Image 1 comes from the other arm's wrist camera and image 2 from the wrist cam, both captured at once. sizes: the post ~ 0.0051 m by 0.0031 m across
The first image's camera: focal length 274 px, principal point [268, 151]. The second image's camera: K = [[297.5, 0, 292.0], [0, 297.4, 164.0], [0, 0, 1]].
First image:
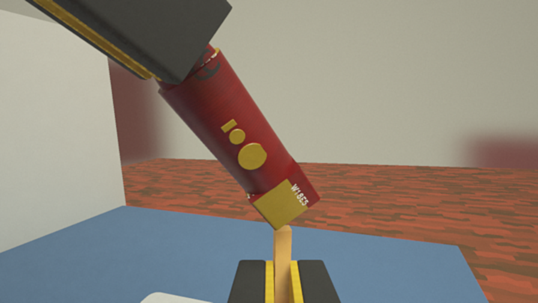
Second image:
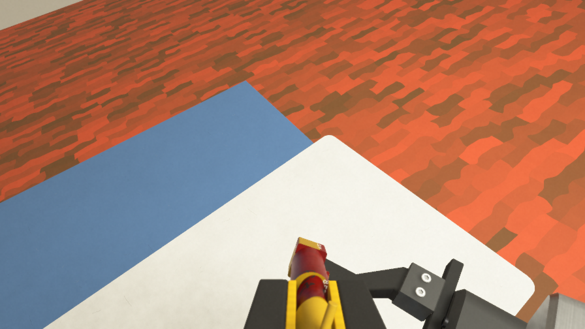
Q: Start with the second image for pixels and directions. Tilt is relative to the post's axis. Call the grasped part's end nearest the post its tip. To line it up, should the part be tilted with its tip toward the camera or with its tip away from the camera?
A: Tilt it 37° with its tip toward the camera.
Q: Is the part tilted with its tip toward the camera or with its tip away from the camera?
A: It's tilted 37° with its tip away from the camera.
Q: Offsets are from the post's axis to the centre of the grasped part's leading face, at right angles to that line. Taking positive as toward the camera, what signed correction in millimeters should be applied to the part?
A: -1.3 mm
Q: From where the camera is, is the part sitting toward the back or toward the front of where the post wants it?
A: front
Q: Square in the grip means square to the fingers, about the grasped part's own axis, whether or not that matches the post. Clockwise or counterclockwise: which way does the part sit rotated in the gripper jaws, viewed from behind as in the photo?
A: Clockwise
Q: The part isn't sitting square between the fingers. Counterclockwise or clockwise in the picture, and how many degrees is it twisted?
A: Clockwise, 18°
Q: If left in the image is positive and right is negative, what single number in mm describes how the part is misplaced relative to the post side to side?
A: -4.5 mm
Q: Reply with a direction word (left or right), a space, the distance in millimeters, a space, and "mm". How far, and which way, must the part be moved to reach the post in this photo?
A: left 4.5 mm
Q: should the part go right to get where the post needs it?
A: no
